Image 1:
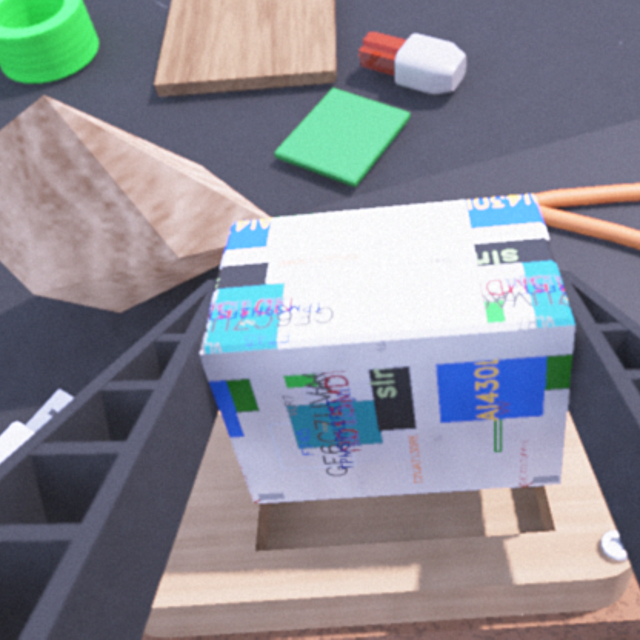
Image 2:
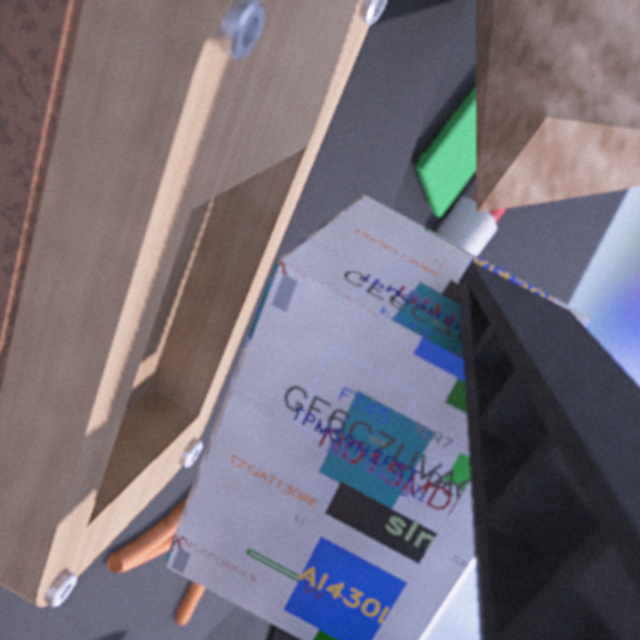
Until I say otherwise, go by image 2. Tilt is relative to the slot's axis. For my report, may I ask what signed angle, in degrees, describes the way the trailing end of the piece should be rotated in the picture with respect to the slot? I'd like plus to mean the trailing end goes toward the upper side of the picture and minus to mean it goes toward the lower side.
-2°
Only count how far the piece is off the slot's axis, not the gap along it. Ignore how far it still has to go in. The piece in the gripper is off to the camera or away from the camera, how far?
Away from the camera, 2.0 mm.
